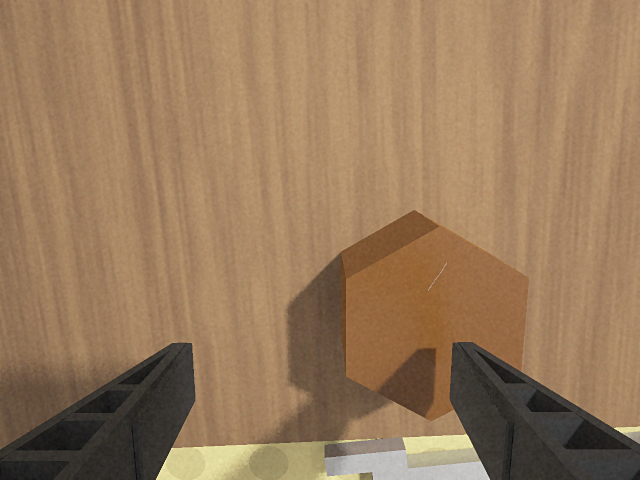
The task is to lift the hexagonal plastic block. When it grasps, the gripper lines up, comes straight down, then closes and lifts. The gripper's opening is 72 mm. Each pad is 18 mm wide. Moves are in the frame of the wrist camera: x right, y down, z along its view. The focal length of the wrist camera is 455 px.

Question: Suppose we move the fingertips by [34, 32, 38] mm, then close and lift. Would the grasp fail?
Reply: Yes

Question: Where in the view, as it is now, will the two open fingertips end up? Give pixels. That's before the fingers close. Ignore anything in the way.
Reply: [315, 430] and [512, 429]

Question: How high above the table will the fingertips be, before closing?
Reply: 18 mm
